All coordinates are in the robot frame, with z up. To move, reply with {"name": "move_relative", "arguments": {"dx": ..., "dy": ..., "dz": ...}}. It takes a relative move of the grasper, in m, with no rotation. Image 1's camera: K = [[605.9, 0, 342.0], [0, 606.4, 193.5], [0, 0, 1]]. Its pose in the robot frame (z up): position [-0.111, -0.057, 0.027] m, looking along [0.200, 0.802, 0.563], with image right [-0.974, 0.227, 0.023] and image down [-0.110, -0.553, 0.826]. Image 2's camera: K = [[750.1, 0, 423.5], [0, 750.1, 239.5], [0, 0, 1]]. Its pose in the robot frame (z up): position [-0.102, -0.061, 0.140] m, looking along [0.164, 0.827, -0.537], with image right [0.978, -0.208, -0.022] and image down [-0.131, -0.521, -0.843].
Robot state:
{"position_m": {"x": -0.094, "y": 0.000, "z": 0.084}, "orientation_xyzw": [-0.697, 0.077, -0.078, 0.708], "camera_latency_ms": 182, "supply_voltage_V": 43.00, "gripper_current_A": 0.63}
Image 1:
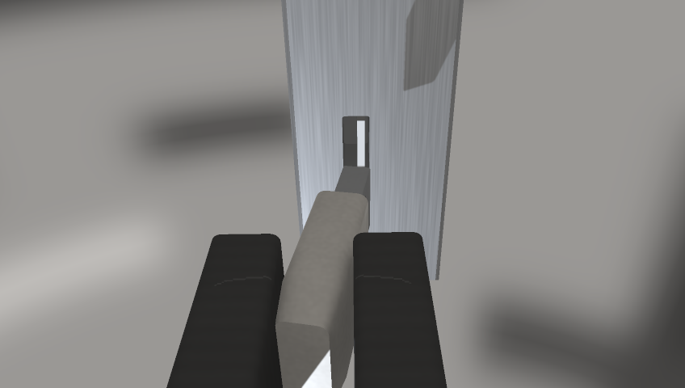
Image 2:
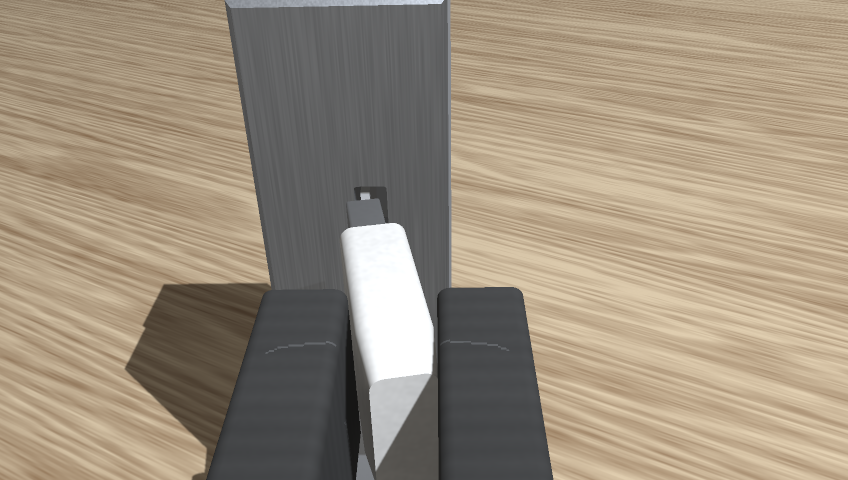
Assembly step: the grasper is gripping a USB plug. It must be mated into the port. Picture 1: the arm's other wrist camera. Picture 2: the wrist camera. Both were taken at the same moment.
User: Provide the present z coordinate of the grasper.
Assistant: 0.084 m

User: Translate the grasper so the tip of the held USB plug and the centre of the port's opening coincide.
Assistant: {"name": "move_relative", "arguments": {"dx": 0.002, "dy": 0.010, "dz": -0.004}}
